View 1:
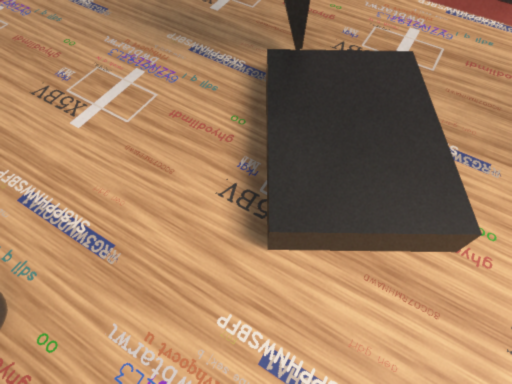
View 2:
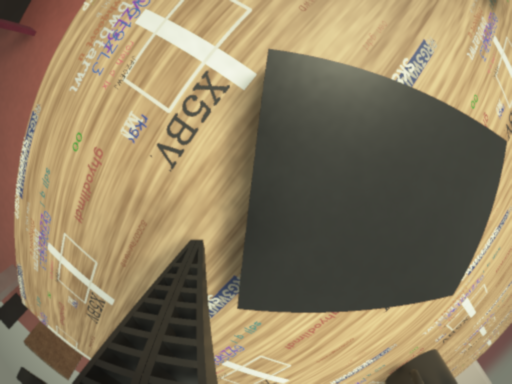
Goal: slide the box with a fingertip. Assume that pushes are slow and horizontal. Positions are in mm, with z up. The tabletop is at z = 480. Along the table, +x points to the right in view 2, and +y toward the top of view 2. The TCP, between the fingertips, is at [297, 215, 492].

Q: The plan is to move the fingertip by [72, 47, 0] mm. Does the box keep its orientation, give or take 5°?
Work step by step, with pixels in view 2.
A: The push goes from [197, 244] to [355, 146].
In view 2, it goes mostly right.
The center of mass is at [400, 209].
The push's line passes above the center of mass.
Pushing right, above the center of mass, turns it clockwise.
Answer: No
